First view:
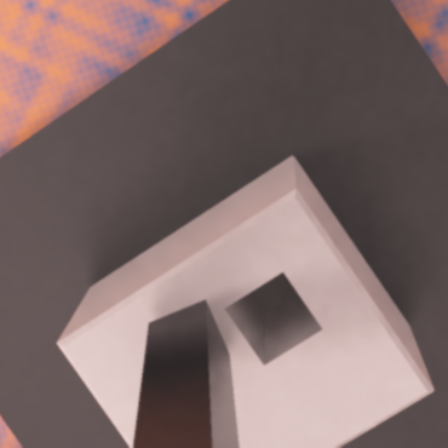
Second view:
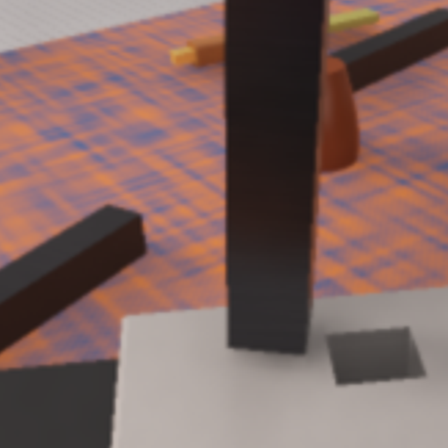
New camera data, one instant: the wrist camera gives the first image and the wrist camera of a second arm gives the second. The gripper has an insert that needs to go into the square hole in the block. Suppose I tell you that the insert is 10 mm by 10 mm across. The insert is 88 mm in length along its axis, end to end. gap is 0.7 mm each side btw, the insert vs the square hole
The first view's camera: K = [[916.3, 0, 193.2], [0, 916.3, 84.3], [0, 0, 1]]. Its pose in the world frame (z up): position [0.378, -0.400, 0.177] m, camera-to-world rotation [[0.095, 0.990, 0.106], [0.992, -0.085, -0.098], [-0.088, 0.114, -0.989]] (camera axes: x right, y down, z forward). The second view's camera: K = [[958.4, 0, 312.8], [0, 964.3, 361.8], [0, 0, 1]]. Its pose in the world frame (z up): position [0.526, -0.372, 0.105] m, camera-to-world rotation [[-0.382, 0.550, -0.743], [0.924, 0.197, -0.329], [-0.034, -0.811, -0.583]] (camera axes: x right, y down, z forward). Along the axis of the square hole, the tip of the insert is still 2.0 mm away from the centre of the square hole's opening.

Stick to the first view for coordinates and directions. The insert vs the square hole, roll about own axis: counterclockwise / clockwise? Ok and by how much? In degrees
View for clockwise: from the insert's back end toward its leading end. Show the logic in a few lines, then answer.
Across its leading end, its midline runs from (160, 350) to (217, 326)
Matched to the square hole, that would run from (163, 355) to (214, 321)
So it's rolled about 12° clockwise
=> Clockwise, 12°
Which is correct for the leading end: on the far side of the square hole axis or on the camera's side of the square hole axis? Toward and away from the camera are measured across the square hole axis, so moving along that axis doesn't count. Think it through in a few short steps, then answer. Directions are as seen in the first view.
The first view: leading end at (189, 338), square hole at (273, 319)
The second view: leading end at (270, 328), square hole at (374, 355)
Let g be the gap along the axis, d the offset away from the first view's camera, and s the offset to the right in the first view
s ≈ -13.0 mm
In the first view it looks 3.4 mm out along the axis: 0.36 g + 0.93 d + 0.11 s = 3.4
In the second view it looks 3.3 mm out along the axis: 0.82 g - 0.49 d - 0.3 s = 3.3
Solving: g = 1.9 mm, d = 4.4 mm
=> Far side
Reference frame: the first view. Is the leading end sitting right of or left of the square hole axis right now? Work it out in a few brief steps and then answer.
Leading end at (189, 338), square hole at (273, 319)
Gap along the axis ≈ 2.0 mm
Pushed straight in, it lands at (190, 333)
Its miss has a component of 80.6 px left
Scale that way ≈ 6.21 px/mm
Offset = 80.6 / 6.21 = 13.0 mm
=> Left
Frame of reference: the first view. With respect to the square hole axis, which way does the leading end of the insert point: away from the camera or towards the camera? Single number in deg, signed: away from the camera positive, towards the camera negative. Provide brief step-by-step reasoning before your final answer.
If it were straight, the insert would be seen about 23° from end-on
It's seen about 22° from end-on
Its back end leans 23 - 22 = 1° towards the camera, so its leading end points away from the camera
=> +1
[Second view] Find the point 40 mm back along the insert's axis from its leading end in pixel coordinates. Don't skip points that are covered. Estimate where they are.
(279, 15)
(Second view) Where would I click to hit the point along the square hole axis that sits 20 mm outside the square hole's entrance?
(374, 212)
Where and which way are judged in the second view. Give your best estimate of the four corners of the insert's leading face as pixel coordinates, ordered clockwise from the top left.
(238, 303), (312, 310), (305, 355), (226, 348)
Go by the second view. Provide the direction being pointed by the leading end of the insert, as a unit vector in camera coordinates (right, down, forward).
[-0.05, 0.79, 0.61]
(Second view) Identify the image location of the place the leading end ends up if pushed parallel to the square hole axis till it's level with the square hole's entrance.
(271, 341)
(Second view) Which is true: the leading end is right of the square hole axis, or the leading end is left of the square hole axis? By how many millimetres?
Left, 13.2 mm
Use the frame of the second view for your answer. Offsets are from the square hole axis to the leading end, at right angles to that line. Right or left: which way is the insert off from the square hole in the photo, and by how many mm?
Left, 13.2 mm
